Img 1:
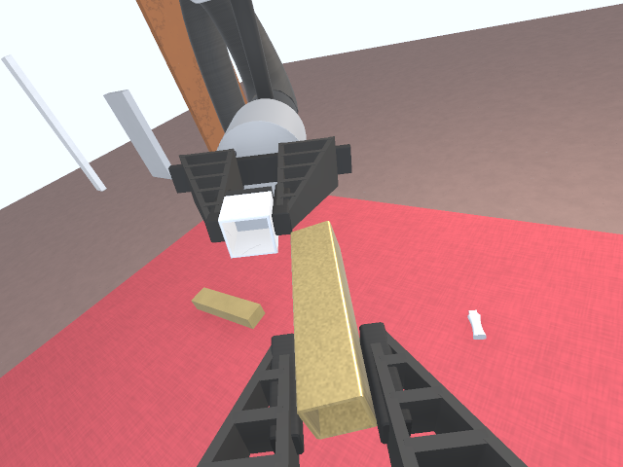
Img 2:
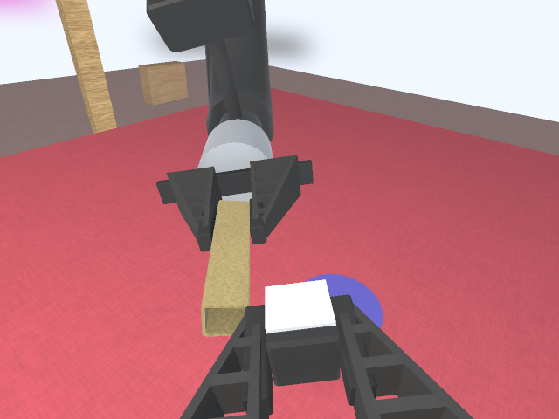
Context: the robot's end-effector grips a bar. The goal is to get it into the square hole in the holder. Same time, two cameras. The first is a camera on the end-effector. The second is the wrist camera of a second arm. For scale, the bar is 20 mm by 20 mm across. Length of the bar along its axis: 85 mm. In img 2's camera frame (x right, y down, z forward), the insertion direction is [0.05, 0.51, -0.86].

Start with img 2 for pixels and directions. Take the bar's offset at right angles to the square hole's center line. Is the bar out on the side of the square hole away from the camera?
Yes
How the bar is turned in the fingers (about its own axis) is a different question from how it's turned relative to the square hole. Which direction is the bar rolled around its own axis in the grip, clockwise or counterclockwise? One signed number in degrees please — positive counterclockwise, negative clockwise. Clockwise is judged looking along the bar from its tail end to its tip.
12.7
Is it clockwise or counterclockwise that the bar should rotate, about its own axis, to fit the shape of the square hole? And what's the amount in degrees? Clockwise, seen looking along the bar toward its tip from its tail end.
Clockwise, 12.7°
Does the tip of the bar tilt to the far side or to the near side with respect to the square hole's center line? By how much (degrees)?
Far side, 1.7°
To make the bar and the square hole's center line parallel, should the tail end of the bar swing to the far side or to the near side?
Far side
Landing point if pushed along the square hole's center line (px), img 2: (225, 323)
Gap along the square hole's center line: 0.8 mm
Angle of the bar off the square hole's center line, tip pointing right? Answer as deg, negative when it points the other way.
2.0
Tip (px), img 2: (225, 321)
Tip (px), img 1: (315, 241)
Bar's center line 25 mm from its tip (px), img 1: (320, 277)
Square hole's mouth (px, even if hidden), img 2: (297, 303)
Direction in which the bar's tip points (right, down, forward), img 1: [-0.07, -0.60, 0.80]
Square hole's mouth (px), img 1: (249, 238)
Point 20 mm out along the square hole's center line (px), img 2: (293, 271)
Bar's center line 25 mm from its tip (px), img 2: (228, 279)
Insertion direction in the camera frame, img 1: [-0.04, -0.63, 0.78]
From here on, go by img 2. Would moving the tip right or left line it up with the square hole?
Right
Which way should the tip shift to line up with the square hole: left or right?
Right
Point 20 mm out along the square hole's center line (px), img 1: (244, 267)
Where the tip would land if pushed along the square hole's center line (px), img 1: (315, 240)
